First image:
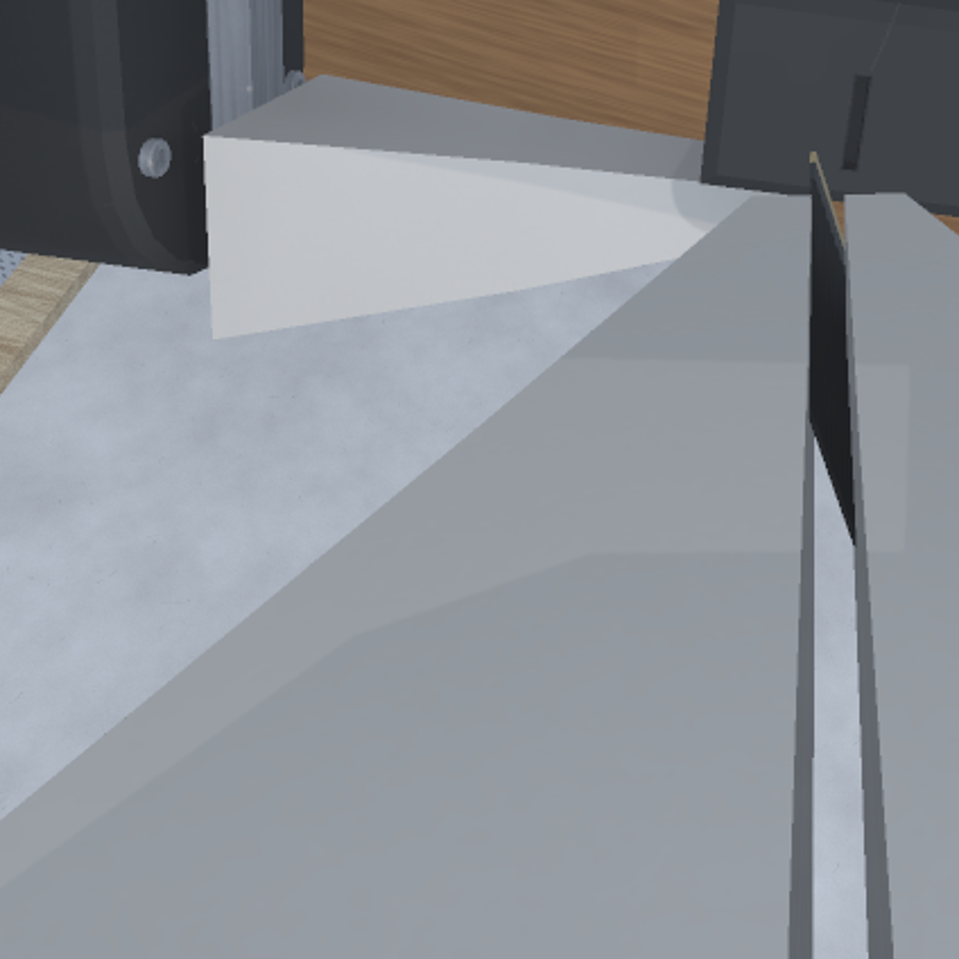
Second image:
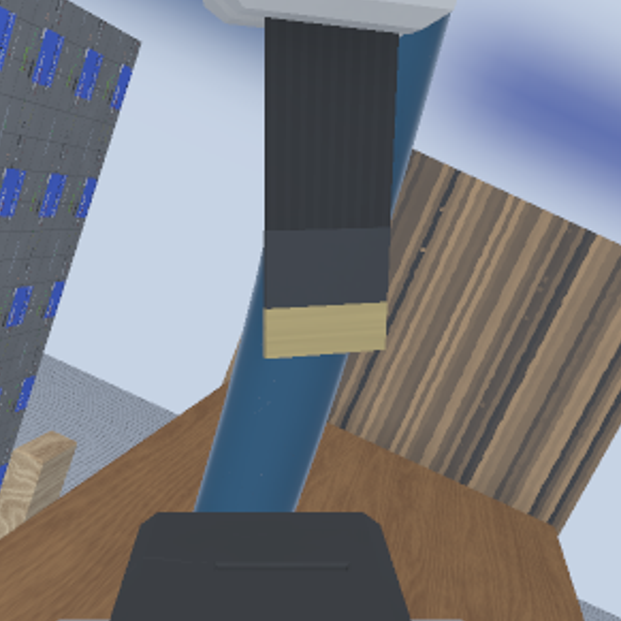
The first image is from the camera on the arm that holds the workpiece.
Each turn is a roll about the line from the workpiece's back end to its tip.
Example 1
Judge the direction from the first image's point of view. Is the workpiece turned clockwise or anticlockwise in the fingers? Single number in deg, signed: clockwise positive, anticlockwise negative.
-16

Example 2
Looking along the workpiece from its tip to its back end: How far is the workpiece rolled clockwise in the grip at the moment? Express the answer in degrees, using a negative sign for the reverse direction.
+16

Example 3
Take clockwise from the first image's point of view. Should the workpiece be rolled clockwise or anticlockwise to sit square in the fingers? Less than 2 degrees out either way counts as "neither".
Clockwise

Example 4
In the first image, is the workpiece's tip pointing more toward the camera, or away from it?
Away

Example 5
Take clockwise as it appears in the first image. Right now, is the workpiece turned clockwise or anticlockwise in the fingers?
Anticlockwise
